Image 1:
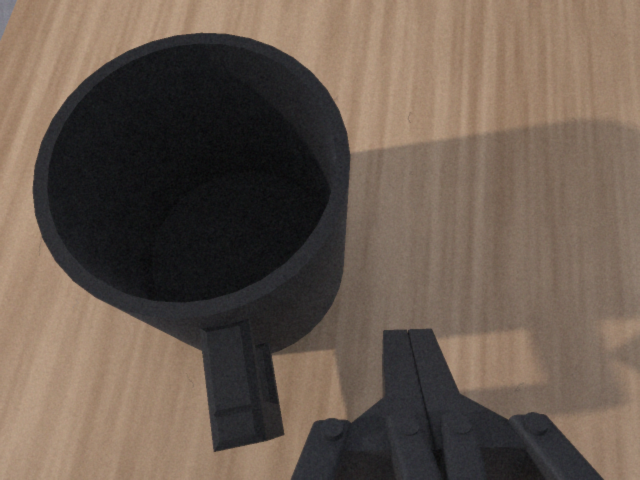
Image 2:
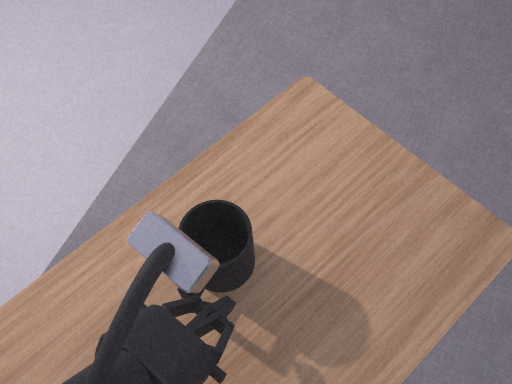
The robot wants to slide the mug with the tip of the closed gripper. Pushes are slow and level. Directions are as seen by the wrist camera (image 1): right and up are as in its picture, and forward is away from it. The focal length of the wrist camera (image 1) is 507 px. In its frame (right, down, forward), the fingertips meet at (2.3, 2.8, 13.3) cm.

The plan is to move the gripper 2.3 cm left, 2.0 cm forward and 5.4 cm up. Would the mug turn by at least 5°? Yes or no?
Yes

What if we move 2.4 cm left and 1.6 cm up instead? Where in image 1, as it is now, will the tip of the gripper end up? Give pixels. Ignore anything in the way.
(315, 286)

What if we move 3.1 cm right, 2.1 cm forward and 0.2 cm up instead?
(495, 324)

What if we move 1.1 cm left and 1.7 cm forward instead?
(360, 334)

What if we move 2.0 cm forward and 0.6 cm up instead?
(395, 311)

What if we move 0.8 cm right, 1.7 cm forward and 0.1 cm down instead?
(423, 338)

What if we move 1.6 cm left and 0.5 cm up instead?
(344, 328)
